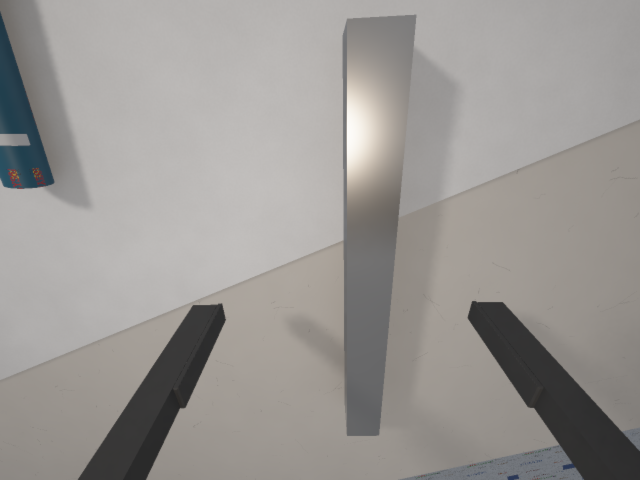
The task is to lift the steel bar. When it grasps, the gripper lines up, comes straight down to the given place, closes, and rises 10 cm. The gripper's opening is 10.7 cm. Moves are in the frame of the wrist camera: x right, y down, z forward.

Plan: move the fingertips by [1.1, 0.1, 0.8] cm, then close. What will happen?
The fingers miss it, and close on air.

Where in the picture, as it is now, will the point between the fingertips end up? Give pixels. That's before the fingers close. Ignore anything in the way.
[367, 307]

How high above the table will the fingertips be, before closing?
2.5 cm

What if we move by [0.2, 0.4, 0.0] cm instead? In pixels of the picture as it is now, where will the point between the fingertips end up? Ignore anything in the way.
[350, 319]

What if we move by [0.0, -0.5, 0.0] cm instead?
[346, 299]

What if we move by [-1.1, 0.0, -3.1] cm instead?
[321, 335]

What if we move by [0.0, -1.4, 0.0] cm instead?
[345, 279]

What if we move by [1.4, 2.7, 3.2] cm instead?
[365, 343]

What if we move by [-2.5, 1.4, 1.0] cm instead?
[290, 334]
